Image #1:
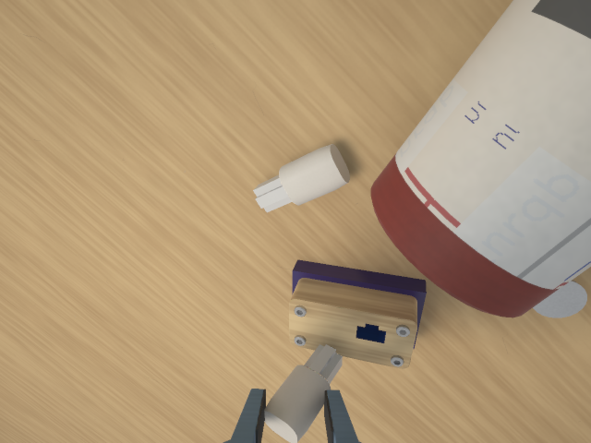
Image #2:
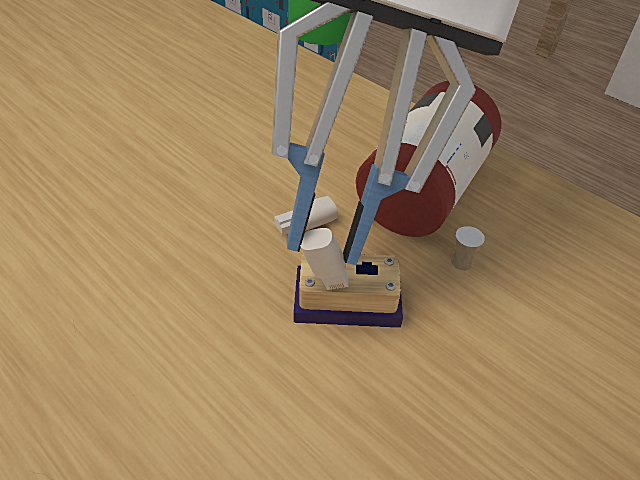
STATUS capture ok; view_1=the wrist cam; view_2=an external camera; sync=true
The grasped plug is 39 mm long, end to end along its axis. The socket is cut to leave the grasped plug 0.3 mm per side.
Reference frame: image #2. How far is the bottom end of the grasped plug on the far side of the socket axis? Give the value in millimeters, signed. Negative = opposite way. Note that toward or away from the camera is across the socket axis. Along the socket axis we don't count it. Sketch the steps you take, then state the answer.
Image #2: tip at (337, 283), socket at (366, 269)
Image #1: tip at (330, 354), socket at (370, 334)
Let g be the gap along the axis, d the offset away from image #2's camera, and s the offset to the right in image #2
s ≈ -14.9 mm
In image #2 it looks -9.4 mm out along the axis: 0.66 g + 0.75 d + 0.03 s = -9.4
In image #1 it looks 11.8 mm out along the axis: 0.7 g - 0.71 d + 0.06 s = 11.8
Solving: g = 3.2 mm, d = -14.7 mm
So: -14.7
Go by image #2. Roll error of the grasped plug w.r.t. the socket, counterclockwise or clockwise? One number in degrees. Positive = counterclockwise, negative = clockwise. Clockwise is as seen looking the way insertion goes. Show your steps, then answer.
Across its tip, its midline runs from (327, 285) to (348, 281)
Matched to the socket, that would run from (327, 285) to (348, 281)
So it's rolled about 0°
So: 0
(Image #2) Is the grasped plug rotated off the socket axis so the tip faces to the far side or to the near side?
Far side
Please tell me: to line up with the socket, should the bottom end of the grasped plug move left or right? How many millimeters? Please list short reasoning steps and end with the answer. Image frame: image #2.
Tip at (337, 283), socket at (366, 269)
Gap along the axis ≈ 3.2 mm
Pushed straight in, it lands at (337, 287)
Its miss has a component of 27.3 px left
Scale that way ≈ 1.83 px/mm
Offset = 27.3 / 1.83 = 14.9 mm
So: 14.9 mm right
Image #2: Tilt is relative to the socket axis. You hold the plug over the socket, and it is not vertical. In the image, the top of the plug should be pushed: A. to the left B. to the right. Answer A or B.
B
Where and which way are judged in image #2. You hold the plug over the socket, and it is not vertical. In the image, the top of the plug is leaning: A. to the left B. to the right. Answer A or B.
A
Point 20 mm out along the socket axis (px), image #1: (365, 372)
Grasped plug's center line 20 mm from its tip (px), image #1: (306, 388)
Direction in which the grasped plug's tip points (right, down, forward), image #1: [0.56, -0.46, 0.69]
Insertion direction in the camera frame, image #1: [0.27, -0.46, 0.84]
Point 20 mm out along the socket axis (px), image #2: (370, 245)
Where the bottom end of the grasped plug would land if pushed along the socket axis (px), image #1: (332, 349)
